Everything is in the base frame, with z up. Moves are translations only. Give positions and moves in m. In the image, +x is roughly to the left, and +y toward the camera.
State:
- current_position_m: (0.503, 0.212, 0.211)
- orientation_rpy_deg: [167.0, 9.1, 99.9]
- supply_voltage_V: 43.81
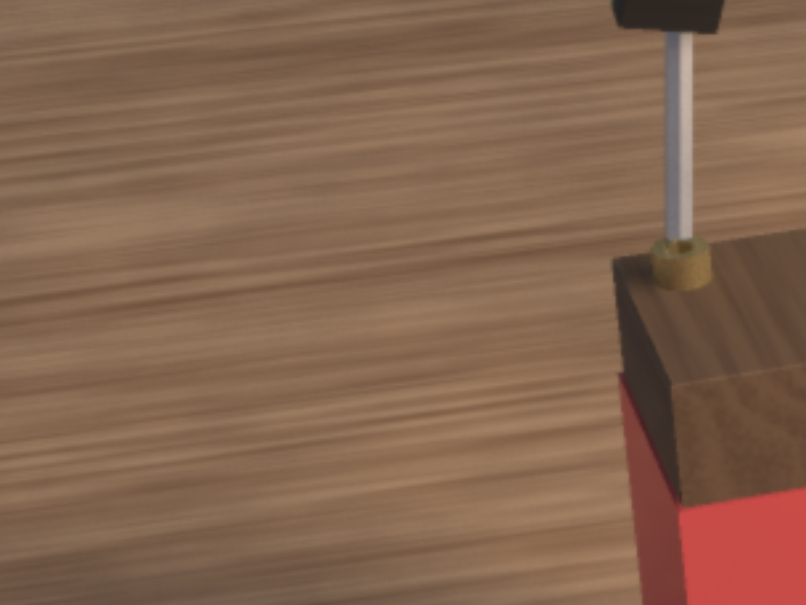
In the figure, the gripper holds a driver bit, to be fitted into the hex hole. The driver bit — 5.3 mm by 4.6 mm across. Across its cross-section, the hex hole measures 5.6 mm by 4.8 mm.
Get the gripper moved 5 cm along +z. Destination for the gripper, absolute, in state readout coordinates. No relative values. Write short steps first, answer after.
Now at (0.503, 0.212, 0.211)
Move by (0.000, 0.000, 0.050)
x: 0.503 + 0.000 = 0.503
y: 0.212 + 0.000 = 0.212
z: 0.211 + 0.050 = 0.261
Answer: (0.503, 0.212, 0.261)
